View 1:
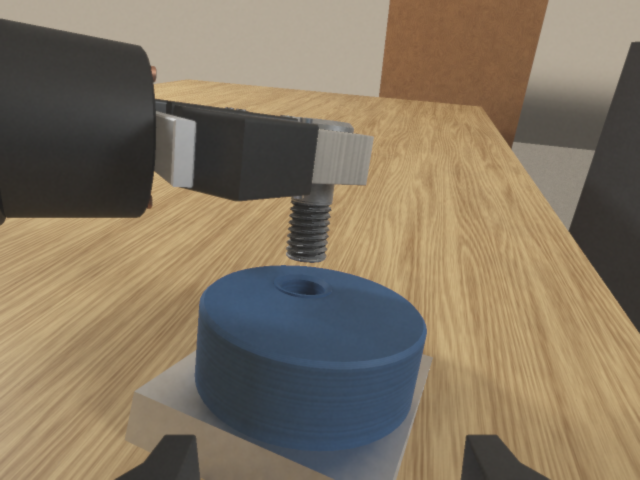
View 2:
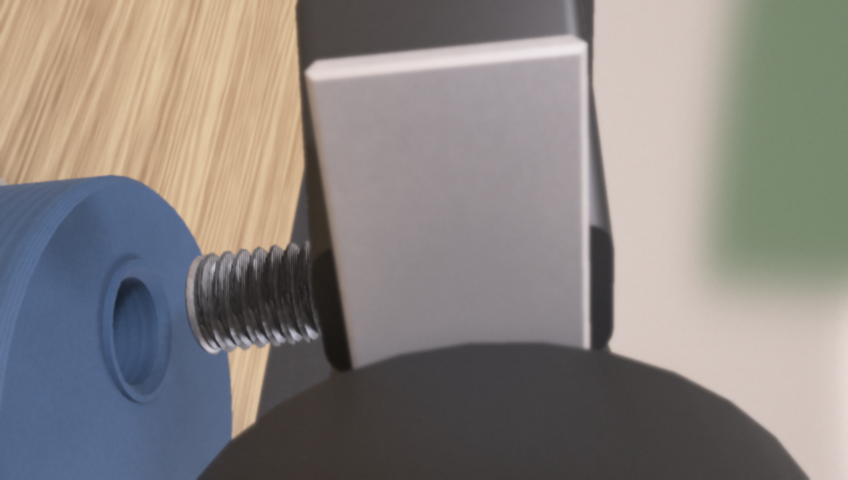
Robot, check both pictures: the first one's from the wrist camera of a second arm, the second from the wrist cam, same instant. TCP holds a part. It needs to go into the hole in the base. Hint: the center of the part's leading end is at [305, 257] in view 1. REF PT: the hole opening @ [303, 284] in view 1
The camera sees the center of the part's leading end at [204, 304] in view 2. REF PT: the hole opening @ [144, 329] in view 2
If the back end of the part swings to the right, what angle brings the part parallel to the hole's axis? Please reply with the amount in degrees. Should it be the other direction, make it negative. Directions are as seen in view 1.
1
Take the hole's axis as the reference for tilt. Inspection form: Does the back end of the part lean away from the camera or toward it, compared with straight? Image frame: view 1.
The back end leans 2° away from the camera.
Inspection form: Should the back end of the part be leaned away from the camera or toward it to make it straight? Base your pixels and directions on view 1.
The back end should be leaned 2° toward the camera.
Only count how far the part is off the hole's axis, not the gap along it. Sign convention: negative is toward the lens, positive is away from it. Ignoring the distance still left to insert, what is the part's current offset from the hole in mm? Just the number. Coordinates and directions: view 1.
3.9
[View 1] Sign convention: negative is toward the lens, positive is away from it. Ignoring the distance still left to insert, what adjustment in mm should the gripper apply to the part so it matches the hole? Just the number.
-3.9
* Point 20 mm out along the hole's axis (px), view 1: [308, 244]
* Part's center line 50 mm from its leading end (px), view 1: [316, 150]
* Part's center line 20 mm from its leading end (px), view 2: [304, 291]
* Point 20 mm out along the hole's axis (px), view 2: [245, 320]
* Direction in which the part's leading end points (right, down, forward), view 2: [-0.99, 0.13, 0.06]
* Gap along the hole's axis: 12.3 mm
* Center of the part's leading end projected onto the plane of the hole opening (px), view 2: [143, 309]
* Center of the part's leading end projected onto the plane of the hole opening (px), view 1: [302, 280]
